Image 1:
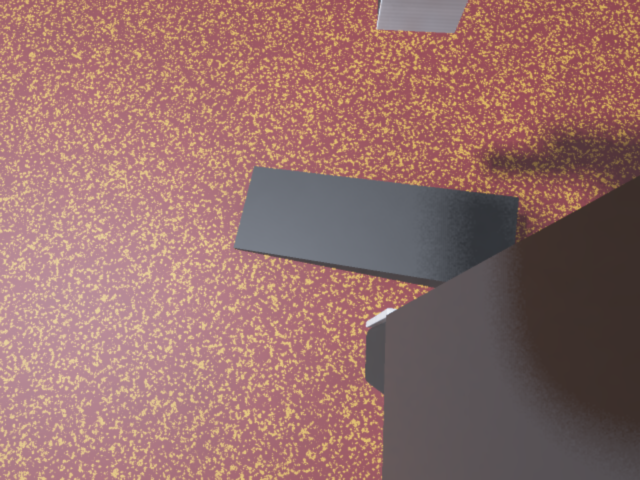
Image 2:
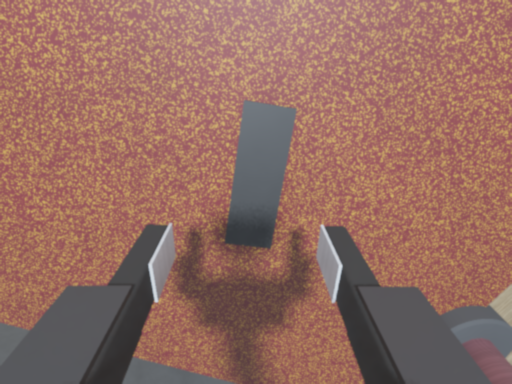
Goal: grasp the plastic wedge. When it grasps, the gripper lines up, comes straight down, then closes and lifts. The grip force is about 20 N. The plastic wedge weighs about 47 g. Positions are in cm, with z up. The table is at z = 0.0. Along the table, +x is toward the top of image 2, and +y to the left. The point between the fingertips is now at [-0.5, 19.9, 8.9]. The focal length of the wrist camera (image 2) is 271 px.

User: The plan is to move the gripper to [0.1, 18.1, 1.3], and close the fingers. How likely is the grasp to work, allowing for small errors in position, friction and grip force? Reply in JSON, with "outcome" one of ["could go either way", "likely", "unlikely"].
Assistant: {"outcome": "unlikely"}
